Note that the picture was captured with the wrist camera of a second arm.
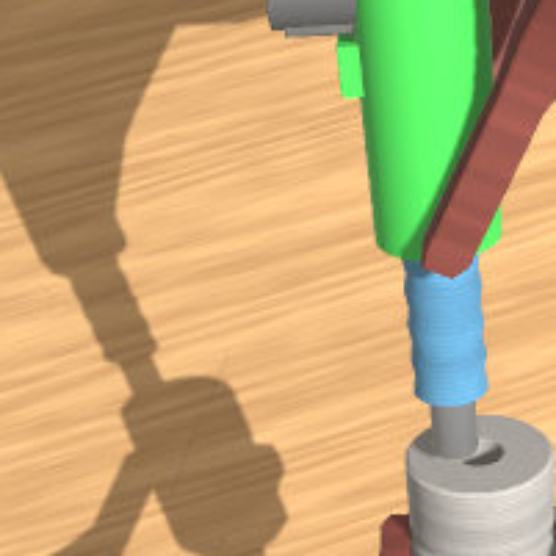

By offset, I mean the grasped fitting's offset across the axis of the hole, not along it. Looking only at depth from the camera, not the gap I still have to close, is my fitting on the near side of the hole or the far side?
It's on the near side.

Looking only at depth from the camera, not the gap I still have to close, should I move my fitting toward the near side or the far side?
Toward the far side.

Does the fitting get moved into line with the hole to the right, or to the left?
right

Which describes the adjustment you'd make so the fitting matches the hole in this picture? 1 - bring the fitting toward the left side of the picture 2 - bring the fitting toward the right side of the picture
2

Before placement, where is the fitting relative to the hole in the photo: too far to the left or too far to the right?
It's too far to the left.
